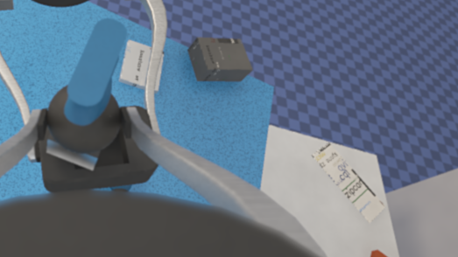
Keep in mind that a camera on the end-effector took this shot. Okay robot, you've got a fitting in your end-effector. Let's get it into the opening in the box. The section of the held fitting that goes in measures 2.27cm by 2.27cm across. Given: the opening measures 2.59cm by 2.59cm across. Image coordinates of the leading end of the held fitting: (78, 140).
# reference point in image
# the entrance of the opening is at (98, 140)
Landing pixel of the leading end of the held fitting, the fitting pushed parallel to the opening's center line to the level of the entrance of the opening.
(77, 143)
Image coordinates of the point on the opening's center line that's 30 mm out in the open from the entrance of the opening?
(103, 115)
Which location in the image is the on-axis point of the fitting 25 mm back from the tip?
(83, 118)
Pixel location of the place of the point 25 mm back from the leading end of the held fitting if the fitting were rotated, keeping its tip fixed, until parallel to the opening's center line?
(80, 119)
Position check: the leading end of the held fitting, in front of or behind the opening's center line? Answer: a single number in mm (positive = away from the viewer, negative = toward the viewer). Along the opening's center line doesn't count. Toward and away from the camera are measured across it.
-3.1
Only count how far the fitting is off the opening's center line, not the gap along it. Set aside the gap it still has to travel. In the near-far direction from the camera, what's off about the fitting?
It's too near the camera.
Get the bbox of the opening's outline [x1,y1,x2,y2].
[68, 113, 129, 169]
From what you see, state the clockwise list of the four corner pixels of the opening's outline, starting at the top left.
(68, 119), (119, 113), (129, 163), (74, 169)
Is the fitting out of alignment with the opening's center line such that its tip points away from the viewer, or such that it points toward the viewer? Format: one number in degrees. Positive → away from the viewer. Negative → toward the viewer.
-2
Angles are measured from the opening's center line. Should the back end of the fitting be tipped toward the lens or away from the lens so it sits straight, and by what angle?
Toward the lens, 2°
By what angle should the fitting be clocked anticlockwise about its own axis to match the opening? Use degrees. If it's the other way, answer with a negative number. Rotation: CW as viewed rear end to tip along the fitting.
28
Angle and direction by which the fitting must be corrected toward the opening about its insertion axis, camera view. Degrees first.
28° counterclockwise
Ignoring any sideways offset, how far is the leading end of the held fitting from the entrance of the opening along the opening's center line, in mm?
3.5 mm
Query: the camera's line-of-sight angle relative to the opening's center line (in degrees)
21
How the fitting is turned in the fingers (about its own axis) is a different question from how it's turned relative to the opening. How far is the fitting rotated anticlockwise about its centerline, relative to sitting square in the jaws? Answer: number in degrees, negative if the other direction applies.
-21
